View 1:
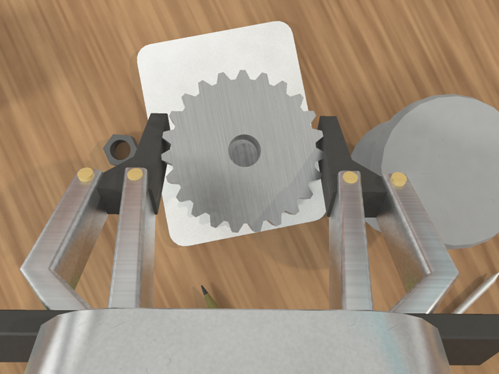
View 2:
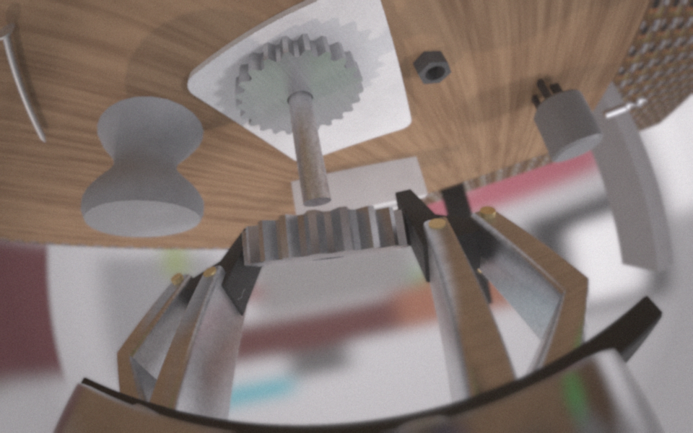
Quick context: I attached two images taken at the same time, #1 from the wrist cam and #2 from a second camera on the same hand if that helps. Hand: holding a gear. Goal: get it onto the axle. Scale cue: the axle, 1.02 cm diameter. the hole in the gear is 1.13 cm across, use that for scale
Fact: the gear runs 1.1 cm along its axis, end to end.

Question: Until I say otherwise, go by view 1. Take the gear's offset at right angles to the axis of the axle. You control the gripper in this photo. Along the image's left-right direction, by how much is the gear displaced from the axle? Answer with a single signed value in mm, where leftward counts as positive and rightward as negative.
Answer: +0.9 mm
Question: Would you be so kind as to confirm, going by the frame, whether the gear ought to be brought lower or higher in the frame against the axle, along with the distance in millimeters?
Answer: Higher, 0.6 mm
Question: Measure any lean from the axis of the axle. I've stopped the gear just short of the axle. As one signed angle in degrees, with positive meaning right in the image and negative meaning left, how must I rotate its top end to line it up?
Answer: -4°
